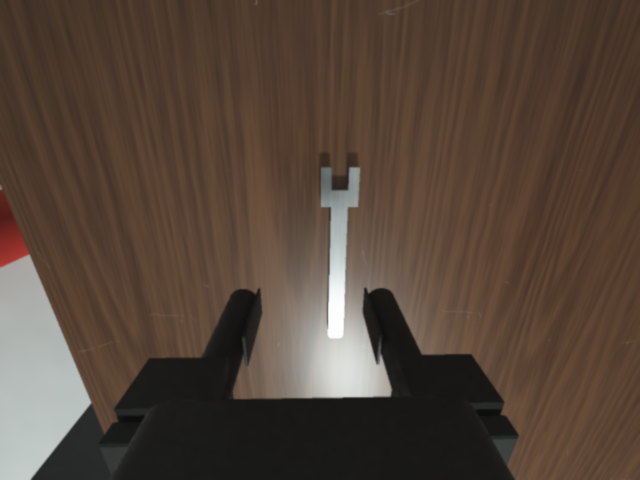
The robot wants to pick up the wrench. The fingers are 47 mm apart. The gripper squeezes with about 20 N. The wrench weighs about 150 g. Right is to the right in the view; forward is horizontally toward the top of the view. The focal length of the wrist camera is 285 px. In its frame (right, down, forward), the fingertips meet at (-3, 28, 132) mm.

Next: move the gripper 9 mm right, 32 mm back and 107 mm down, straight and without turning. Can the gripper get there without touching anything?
Yes
